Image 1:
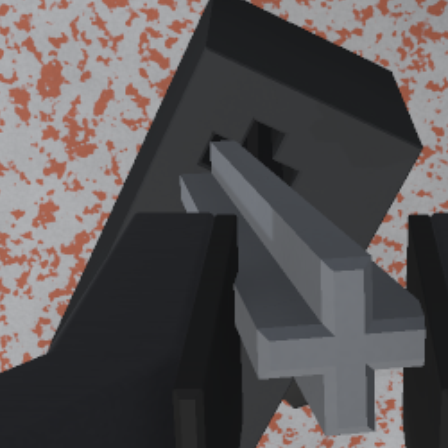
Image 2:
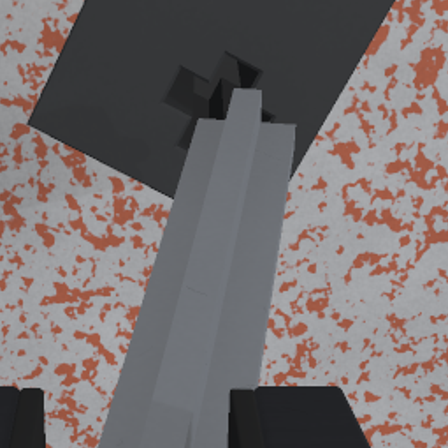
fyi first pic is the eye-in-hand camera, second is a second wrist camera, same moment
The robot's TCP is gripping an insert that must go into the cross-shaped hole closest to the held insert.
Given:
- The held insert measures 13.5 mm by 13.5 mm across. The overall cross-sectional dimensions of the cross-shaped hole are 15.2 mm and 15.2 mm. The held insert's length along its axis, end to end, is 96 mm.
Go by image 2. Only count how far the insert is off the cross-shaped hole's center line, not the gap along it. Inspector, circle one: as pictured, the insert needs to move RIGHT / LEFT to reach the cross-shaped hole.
Left
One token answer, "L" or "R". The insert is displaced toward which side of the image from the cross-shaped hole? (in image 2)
R
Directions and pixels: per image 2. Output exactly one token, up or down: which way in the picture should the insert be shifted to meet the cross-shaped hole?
up
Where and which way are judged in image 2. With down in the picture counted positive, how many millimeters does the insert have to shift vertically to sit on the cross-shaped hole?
-0.9 mm
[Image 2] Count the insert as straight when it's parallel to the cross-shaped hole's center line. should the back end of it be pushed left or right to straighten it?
right
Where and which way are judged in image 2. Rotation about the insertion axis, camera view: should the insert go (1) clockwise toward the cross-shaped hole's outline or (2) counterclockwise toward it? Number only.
1
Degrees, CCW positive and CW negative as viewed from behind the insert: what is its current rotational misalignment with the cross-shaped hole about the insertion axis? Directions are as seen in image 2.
27°
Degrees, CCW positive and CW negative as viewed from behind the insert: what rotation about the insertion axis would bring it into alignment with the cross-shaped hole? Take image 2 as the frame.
-27°
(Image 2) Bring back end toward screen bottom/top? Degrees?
Toward screen top, 13°
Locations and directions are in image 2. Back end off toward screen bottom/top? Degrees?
Toward screen bottom, 13°
